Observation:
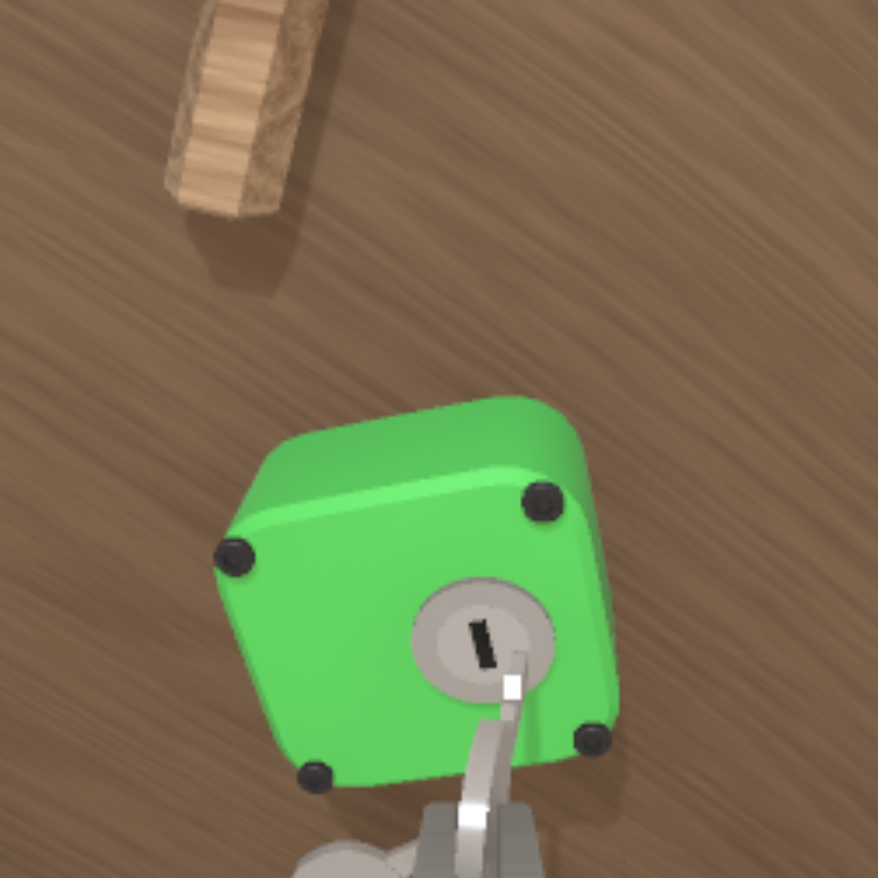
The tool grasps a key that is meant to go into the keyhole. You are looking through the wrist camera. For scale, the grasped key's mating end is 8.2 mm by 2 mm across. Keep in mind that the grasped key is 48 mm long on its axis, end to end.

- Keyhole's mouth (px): (482, 645)
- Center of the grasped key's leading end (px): (521, 659)
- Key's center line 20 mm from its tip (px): (502, 745)
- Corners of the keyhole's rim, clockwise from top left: (468, 622), (485, 619), (497, 667), (480, 670)
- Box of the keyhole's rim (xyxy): [468, 619, 497, 670]
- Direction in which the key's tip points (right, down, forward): [0.16, -0.57, 0.81]
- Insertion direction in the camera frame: [0.06, -0.56, 0.83]
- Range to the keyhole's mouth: 18.0 cm
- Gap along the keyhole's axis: 8.4 mm
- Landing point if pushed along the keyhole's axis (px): (523, 627)
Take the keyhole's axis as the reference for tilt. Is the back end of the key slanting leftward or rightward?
It slants leftward.
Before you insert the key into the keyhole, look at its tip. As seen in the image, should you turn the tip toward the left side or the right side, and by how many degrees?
The left side, 5.7 degrees
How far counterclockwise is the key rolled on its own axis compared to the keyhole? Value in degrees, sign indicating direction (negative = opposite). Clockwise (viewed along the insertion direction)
-12.3
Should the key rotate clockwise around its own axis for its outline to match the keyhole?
No
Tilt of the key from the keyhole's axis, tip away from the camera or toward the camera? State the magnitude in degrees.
1.3° toward
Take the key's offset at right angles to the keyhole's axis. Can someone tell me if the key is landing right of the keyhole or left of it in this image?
It's landing right of it.
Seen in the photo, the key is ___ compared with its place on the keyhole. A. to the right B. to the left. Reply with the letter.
A
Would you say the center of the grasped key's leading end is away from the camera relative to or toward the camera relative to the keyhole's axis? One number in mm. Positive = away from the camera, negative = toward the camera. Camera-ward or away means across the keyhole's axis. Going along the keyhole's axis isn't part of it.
-3.5
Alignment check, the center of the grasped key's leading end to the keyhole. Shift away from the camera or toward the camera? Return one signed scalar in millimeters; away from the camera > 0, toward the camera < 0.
+3.5
